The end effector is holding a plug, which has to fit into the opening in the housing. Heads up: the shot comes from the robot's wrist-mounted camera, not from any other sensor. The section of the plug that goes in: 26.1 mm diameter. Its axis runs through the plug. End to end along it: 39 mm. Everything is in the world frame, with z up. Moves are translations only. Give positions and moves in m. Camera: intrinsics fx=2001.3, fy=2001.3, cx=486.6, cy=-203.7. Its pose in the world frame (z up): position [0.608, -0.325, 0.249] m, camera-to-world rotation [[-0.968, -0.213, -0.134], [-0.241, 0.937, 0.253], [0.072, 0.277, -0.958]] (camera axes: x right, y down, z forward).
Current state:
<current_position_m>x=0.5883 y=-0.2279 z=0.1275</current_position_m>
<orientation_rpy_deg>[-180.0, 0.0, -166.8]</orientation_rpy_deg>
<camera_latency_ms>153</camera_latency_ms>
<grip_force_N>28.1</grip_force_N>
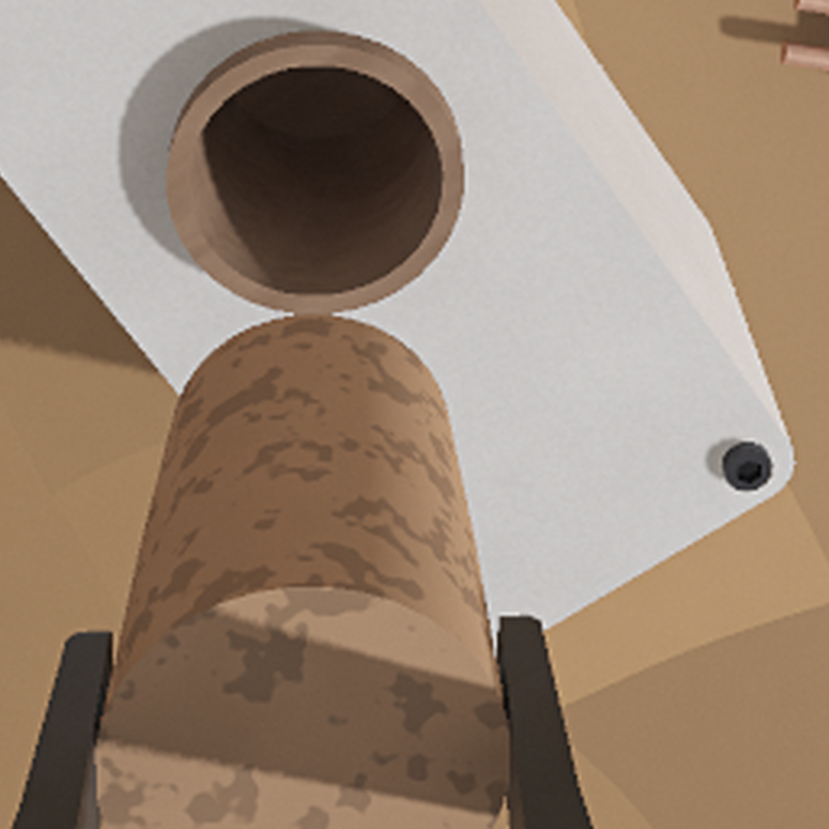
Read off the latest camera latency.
153 ms
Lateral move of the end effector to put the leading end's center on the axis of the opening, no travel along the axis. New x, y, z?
x=0.5888 y=-0.2298 z=0.1275
